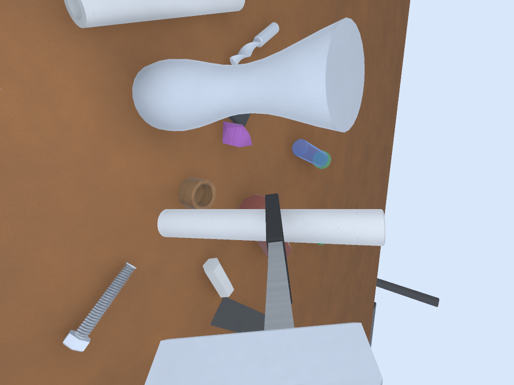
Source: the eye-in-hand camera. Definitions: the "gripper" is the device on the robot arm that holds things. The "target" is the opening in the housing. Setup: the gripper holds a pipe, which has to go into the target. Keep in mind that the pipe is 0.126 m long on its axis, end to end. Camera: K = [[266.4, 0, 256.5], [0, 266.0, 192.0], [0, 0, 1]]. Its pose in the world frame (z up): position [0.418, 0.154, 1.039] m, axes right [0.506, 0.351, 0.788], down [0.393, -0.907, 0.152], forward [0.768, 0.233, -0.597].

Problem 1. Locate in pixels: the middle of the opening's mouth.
(204, 195)
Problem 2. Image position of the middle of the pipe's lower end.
(166, 222)
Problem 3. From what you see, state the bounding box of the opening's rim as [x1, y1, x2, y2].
[195, 184, 213, 207]
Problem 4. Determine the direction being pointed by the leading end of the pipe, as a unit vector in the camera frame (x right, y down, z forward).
[-0.95, 0.02, 0.33]
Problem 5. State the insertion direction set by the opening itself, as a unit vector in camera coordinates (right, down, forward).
[-0.79, -0.15, 0.60]
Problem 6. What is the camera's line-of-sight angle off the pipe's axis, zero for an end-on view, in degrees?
52
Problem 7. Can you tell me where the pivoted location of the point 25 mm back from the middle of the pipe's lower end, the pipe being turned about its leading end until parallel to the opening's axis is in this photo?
(191, 232)
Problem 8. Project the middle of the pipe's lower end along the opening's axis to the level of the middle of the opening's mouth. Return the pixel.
(158, 219)
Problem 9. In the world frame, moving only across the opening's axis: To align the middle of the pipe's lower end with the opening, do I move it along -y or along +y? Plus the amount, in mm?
29.7 mm +y
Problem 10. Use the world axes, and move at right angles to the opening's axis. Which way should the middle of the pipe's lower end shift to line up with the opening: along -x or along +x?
+x
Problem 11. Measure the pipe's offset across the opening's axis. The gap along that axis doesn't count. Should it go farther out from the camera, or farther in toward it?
Farther out from the camera, 32.6 mm.
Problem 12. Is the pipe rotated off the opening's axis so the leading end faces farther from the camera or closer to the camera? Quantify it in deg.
15° closer
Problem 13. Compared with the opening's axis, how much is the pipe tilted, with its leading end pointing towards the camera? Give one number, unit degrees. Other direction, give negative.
15
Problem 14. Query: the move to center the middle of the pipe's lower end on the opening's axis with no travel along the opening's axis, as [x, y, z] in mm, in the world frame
[29.0, 29.7, 0.0]
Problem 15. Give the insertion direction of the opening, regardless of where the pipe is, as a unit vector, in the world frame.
[0.00, 0.00, -1.00]
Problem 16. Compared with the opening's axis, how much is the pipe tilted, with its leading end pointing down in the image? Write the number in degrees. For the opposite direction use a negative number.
14
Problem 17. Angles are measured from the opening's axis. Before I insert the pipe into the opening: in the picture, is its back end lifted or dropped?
Lifted
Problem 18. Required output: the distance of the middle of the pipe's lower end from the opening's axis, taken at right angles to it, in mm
41.5
